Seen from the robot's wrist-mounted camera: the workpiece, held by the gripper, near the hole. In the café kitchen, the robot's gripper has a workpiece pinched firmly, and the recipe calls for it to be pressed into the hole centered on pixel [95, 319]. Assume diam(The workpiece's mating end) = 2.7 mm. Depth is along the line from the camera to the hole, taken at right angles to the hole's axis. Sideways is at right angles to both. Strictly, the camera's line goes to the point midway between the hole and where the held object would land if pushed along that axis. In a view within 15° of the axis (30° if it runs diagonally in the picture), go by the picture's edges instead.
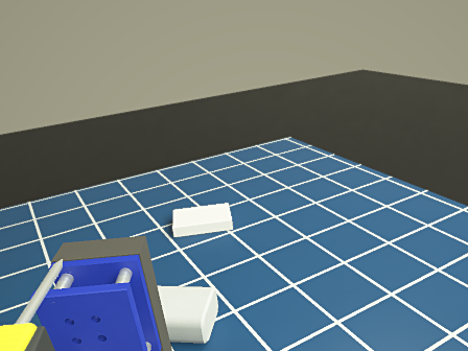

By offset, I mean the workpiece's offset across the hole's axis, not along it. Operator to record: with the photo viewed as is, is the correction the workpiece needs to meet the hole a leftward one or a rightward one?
Rightward
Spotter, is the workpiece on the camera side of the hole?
Yes
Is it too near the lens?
Yes
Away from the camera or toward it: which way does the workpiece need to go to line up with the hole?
away
